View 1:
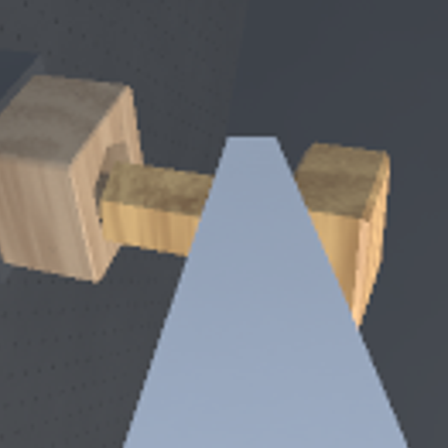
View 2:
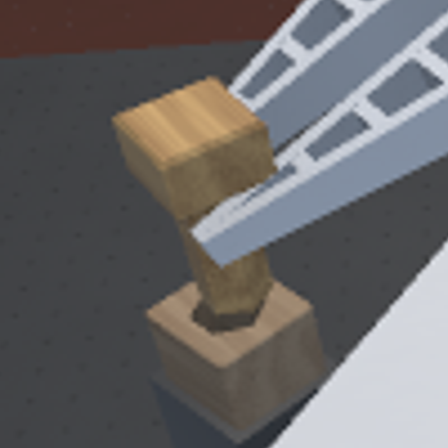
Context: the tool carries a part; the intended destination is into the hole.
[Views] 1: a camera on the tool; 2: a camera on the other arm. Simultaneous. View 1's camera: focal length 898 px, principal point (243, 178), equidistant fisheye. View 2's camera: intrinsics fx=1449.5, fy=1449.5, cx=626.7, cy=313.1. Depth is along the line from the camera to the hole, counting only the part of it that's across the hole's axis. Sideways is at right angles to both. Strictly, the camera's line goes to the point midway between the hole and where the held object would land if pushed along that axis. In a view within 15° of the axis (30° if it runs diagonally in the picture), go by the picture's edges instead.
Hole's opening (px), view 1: (114, 184)
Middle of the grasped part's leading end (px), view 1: (118, 200)
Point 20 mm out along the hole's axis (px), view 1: (229, 202)
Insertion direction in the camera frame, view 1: [-0.95, -0.15, 0.26]
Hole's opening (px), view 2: (228, 308)
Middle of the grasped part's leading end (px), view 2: (237, 291)
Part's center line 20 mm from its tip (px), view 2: (214, 213)
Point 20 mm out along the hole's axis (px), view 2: (206, 231)
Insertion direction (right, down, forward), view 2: [0.02, 0.73, 0.68]
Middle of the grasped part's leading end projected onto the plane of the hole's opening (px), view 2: (239, 299)
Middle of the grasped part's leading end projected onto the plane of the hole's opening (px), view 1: (106, 199)
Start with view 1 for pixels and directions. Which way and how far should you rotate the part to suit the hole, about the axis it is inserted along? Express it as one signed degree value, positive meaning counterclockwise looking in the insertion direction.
+11°
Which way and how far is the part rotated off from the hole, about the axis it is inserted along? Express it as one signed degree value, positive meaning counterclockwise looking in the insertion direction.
-11°
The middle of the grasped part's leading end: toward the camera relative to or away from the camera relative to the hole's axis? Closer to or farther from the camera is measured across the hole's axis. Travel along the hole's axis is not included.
Toward
